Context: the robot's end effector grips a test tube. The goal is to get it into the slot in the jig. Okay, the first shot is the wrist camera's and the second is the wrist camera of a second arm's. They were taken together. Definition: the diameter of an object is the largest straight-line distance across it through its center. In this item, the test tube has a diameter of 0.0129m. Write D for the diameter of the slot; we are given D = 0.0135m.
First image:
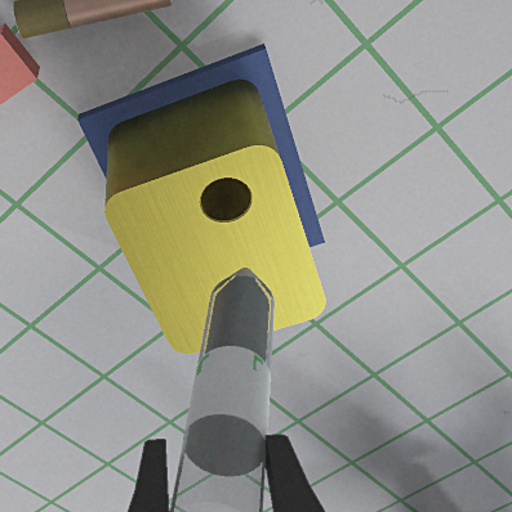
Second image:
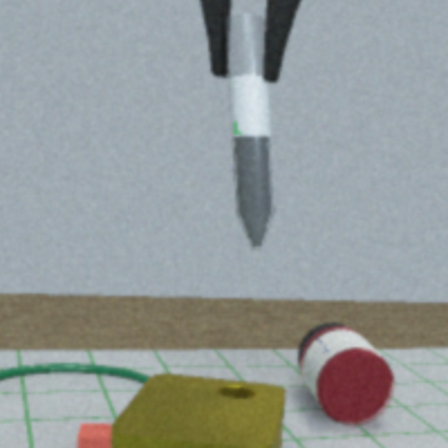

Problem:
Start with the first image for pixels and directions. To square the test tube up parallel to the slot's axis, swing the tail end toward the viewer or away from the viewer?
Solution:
Away

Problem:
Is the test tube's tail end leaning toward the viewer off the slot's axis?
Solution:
Yes

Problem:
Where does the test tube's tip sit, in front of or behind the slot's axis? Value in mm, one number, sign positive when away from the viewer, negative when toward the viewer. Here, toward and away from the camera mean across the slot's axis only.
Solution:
-11.3

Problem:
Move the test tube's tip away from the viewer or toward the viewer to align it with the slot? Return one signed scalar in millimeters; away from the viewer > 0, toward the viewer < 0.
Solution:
11.3

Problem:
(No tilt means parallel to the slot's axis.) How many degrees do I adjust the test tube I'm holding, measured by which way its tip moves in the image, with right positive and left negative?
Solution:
-9.0°
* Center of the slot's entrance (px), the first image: (225, 200)
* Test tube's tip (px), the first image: (245, 274)
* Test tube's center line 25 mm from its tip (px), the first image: (237, 341)
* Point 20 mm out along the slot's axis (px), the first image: (233, 242)
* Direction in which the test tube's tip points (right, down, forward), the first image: [0.19, -0.52, 0.83]
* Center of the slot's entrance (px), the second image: (236, 391)
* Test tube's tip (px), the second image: (257, 249)
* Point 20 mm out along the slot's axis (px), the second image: (239, 337)
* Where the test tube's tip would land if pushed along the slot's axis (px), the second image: (248, 383)
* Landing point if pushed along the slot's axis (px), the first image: (223, 163)
